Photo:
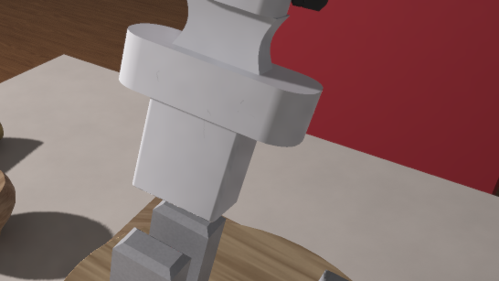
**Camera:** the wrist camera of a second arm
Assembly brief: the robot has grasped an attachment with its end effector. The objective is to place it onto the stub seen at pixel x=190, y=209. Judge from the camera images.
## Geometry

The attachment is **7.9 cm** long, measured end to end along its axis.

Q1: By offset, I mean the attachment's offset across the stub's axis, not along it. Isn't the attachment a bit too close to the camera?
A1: Yes
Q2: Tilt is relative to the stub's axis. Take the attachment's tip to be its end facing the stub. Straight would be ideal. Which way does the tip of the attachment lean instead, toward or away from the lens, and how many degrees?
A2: Toward the lens, 13°
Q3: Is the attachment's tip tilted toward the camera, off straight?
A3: Yes.
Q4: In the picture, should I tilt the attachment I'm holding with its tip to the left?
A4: No
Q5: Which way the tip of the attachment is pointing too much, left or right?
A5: It points too much to the left.
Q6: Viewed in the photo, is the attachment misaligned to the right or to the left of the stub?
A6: Left
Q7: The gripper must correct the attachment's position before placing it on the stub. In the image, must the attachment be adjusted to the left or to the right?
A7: To the right
